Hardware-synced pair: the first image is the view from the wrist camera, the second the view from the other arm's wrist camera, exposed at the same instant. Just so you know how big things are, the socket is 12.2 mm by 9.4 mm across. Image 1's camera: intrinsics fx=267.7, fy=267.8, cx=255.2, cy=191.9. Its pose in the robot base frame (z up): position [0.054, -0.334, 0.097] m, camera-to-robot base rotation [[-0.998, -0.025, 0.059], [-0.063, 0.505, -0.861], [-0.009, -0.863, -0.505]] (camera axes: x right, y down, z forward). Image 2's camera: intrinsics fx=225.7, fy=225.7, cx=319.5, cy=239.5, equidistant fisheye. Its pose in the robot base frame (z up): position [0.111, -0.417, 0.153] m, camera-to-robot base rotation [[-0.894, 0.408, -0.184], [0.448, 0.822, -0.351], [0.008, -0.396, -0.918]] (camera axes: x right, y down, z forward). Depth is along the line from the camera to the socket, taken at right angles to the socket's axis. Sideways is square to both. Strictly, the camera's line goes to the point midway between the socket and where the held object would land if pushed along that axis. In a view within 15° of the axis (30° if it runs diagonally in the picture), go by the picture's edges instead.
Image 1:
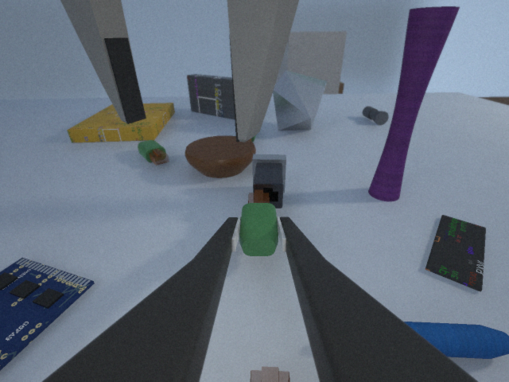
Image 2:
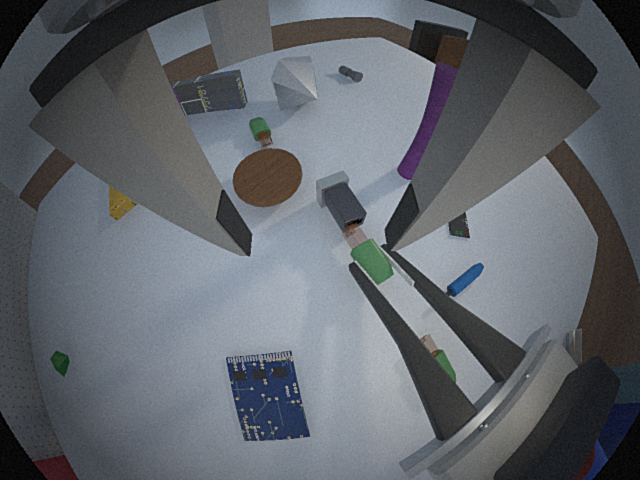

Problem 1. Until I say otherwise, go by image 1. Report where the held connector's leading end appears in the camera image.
(258, 197)

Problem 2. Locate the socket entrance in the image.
(268, 196)

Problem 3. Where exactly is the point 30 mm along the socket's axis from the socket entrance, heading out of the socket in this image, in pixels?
(266, 227)

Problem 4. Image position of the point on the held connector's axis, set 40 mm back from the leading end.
(258, 243)

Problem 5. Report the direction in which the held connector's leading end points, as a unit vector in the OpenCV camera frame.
[0.01, -0.51, 0.86]

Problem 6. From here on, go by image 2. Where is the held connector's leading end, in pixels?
(349, 228)

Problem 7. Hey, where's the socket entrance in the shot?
(354, 223)

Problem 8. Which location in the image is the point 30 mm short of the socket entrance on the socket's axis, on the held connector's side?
(377, 260)

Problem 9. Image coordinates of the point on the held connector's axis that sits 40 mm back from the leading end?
(381, 277)

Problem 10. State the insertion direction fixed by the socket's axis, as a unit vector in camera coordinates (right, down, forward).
[-0.45, -0.82, 0.35]

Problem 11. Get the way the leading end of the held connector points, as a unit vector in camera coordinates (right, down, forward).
[-0.50, -0.80, 0.34]

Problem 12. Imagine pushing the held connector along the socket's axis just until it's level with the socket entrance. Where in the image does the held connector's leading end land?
(348, 226)

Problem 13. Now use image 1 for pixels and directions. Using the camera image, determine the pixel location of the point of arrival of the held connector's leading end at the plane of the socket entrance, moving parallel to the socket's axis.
(258, 196)

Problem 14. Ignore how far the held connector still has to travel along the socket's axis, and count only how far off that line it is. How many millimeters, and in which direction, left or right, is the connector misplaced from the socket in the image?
5.4 mm, left

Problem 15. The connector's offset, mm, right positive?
-5.4 mm

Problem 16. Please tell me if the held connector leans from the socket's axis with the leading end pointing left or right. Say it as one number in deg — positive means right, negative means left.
-3

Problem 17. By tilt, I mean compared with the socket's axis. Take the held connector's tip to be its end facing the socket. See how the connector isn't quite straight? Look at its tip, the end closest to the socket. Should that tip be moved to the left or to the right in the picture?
Right

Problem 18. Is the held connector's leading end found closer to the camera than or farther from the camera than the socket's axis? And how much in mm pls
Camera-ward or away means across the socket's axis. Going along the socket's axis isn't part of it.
Farther, 0.4 mm

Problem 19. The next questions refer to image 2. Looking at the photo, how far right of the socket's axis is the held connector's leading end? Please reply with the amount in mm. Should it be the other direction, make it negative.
-5.1
